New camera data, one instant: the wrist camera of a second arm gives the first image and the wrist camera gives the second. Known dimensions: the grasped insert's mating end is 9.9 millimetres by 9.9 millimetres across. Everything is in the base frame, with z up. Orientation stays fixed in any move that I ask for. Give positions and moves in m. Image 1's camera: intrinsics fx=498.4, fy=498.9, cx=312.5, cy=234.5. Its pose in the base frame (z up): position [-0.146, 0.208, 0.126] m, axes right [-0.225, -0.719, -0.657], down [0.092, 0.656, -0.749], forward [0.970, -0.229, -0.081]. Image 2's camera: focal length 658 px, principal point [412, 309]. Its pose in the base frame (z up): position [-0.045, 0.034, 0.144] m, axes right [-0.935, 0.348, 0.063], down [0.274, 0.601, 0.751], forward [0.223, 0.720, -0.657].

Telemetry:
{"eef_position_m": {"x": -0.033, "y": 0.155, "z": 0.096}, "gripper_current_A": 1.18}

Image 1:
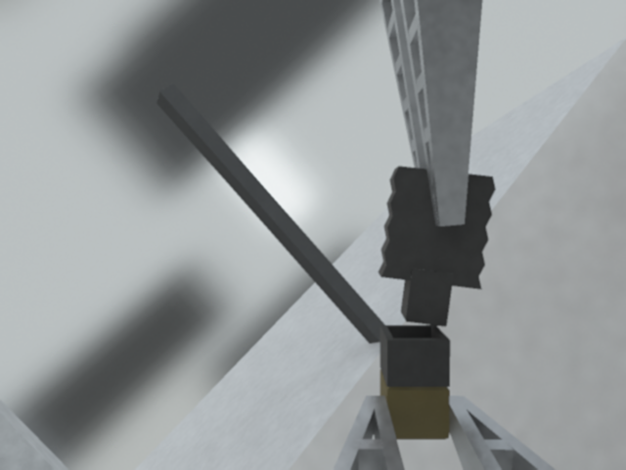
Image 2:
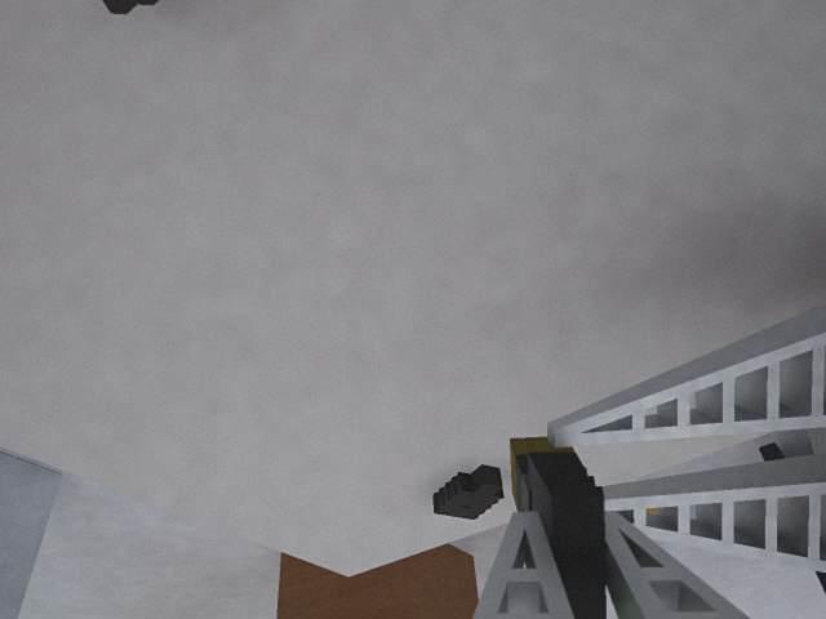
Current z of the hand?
0.096
